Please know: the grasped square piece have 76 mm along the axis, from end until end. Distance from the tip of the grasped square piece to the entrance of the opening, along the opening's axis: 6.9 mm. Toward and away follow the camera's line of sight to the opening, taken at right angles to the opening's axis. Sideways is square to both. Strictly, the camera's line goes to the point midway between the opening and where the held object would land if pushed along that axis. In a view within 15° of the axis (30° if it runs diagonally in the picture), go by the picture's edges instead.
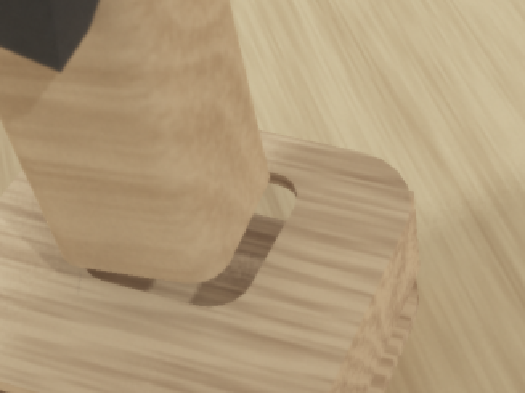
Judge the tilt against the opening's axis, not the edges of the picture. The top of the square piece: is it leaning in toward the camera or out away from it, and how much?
Out away from the camera, 3 degrees

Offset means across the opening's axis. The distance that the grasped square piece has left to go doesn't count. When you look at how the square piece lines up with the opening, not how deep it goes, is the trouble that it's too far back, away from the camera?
No

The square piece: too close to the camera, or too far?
Too close

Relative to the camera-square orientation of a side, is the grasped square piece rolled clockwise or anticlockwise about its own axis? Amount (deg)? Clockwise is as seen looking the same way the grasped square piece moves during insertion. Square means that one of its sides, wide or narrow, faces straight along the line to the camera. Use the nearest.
Clockwise, 36°

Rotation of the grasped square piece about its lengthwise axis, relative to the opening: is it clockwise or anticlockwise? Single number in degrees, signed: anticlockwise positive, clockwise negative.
5
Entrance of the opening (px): (192, 224)
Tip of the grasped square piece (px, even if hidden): (169, 215)
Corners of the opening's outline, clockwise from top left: (155, 146), (308, 180), (234, 315), (68, 271)
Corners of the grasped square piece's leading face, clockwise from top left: (130, 153), (270, 171), (214, 286), (61, 263)
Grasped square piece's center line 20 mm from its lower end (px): (134, 112)
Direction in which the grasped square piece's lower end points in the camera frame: [0.06, 0.69, 0.72]
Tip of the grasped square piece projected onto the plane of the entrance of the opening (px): (179, 245)
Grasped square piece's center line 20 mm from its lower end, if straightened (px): (135, 117)
